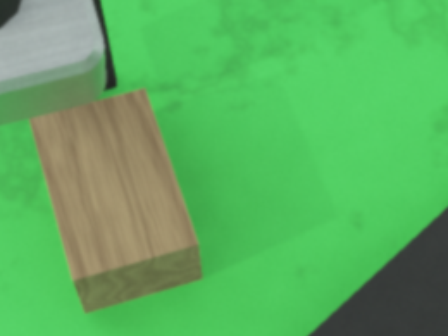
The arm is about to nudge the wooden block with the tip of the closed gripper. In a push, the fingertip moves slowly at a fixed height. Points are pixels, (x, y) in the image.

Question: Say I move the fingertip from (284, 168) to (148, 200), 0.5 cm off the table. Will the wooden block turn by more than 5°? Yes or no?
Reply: No
